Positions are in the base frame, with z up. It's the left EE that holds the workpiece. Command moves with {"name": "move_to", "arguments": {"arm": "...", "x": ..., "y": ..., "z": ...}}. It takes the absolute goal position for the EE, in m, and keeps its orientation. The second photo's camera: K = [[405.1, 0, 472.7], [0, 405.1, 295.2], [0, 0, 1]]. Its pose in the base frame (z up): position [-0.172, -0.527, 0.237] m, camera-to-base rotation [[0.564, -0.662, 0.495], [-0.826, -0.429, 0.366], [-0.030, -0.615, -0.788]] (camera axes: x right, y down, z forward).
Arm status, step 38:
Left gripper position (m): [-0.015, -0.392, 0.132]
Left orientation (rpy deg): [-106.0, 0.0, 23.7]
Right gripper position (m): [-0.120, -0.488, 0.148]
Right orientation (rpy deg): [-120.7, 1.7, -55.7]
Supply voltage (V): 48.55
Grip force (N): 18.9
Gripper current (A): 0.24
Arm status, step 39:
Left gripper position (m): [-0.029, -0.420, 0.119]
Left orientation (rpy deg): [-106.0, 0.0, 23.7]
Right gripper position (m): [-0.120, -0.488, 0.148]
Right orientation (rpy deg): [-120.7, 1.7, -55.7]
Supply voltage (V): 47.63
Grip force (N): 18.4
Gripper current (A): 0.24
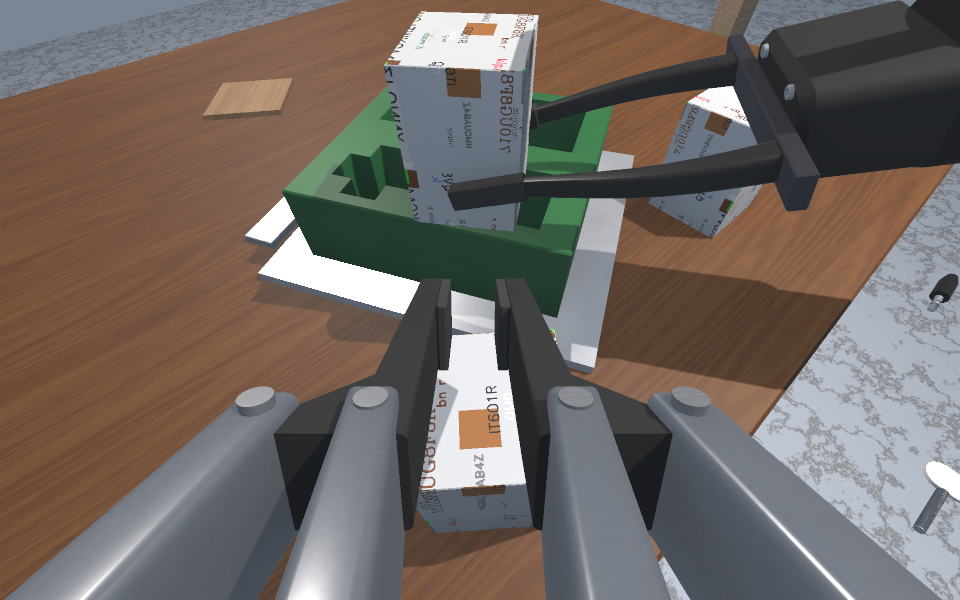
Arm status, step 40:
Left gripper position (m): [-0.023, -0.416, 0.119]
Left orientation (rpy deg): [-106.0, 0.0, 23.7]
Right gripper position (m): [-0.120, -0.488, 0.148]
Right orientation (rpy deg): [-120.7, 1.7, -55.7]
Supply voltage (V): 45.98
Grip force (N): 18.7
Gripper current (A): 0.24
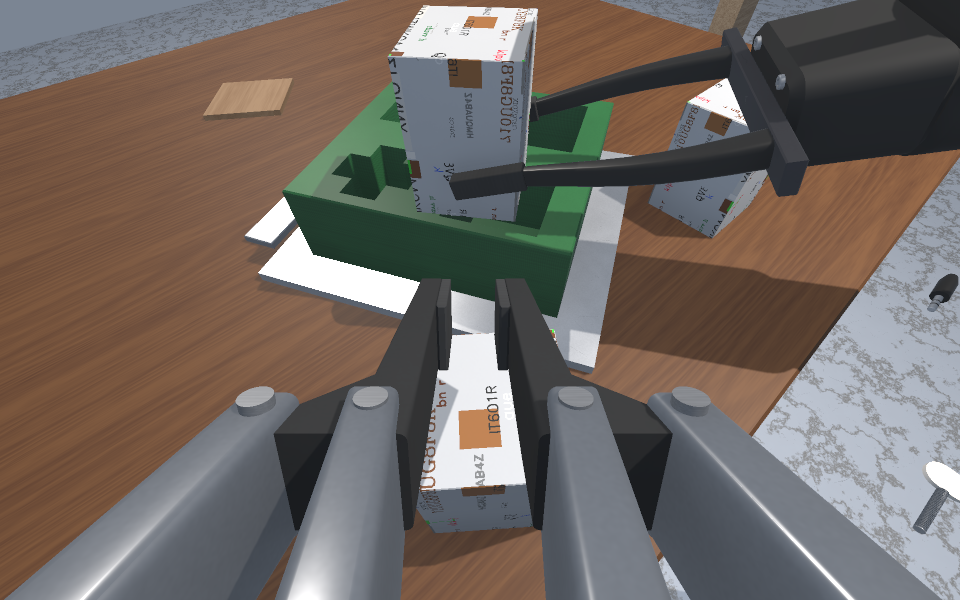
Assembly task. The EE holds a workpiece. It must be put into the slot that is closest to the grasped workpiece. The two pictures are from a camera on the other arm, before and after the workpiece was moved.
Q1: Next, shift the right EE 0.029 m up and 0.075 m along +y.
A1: {"name": "move_to", "arguments": {"arm": "right", "x": -0.120, "y": -0.413, "z": 0.177}}
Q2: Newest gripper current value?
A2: 0.24 A
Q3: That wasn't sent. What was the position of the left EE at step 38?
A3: [-0.015, -0.392, 0.132]
